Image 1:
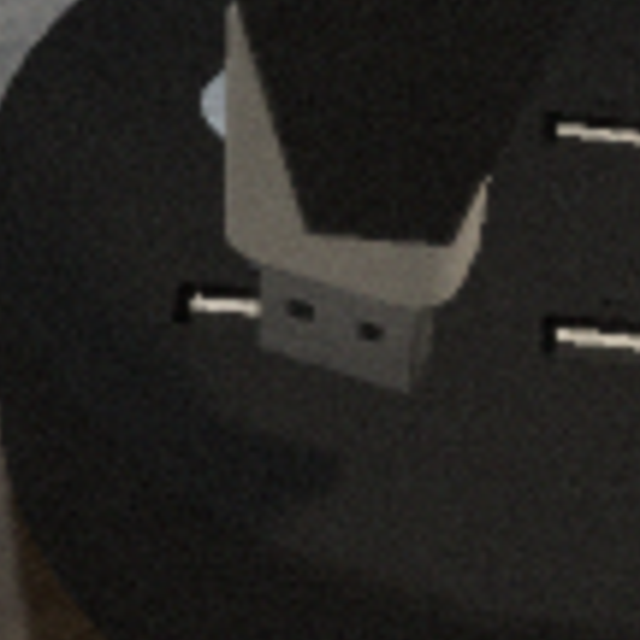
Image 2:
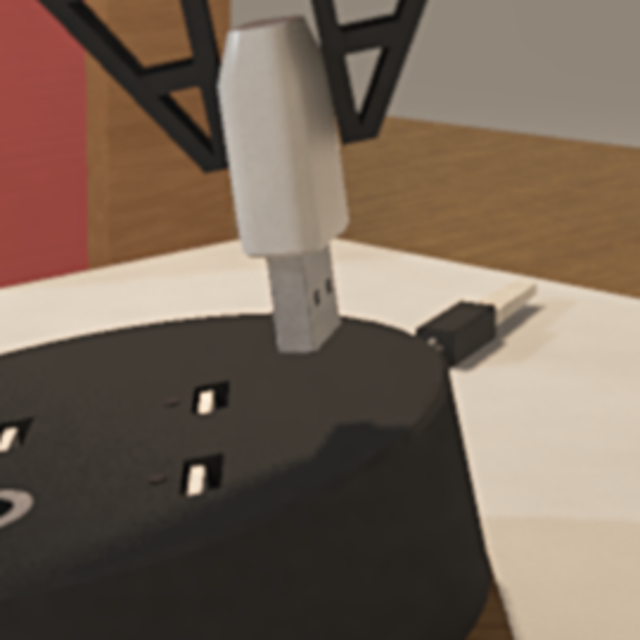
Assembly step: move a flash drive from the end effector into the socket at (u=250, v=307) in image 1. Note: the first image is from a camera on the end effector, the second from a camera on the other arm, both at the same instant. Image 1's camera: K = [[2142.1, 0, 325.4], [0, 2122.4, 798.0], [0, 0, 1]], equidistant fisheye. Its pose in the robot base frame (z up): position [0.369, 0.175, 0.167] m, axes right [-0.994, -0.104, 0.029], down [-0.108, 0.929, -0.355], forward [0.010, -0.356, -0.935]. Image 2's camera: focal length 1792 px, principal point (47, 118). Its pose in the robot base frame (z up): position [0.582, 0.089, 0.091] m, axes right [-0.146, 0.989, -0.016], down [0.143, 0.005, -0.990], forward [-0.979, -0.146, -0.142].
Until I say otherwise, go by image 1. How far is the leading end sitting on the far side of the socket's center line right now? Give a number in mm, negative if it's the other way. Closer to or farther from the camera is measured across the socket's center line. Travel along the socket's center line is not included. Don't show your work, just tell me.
-15.7
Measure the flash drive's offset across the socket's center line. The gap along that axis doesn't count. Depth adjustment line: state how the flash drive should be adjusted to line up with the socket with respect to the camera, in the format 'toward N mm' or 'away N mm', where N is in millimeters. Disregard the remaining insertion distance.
away 15.7 mm
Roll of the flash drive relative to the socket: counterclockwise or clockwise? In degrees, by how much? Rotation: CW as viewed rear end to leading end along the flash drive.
clockwise, 16.7 deg
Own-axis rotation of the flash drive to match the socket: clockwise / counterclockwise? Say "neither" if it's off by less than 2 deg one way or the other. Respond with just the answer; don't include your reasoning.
counterclockwise
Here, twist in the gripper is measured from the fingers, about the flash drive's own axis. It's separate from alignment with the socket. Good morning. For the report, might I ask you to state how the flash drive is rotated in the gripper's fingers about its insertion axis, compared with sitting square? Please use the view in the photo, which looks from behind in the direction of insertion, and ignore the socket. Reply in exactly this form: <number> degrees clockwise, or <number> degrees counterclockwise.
16.7 degrees clockwise
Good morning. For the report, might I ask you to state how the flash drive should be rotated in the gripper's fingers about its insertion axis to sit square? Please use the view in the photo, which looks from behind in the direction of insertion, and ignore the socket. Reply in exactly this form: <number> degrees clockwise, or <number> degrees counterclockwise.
16.7 degrees counterclockwise
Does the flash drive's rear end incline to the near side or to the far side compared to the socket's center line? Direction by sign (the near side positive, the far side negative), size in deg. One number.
4.2
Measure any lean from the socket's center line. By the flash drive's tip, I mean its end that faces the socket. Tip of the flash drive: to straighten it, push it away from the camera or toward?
Toward
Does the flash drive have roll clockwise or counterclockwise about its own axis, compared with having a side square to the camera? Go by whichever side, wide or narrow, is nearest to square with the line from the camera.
clockwise
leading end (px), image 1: (343, 350)
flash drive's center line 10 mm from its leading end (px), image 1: (349, 259)
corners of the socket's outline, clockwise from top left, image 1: (178, 281), (327, 293), (323, 334), (170, 322)
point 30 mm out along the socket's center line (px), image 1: (258, 17)
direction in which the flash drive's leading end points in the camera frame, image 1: [-0.04, 0.48, 0.88]
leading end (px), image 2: (310, 339)
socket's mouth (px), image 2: (202, 473)
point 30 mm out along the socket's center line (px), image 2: (145, 226)
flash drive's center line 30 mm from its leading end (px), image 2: (276, 91)
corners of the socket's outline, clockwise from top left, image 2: (183, 459), (224, 452), (221, 488), (178, 495)
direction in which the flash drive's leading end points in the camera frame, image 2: [0.15, 0.98, 0.12]
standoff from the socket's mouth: 11.1 mm
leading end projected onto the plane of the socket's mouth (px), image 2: (330, 427)
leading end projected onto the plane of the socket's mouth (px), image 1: (335, 450)
